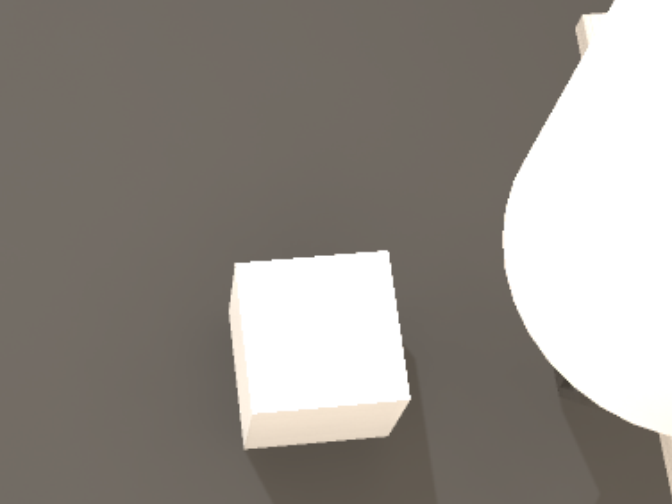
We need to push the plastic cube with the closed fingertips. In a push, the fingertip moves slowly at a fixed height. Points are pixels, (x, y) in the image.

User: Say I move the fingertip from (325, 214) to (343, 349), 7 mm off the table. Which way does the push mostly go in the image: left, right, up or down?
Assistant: down

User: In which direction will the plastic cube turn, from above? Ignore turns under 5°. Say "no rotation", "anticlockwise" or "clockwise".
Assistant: clockwise
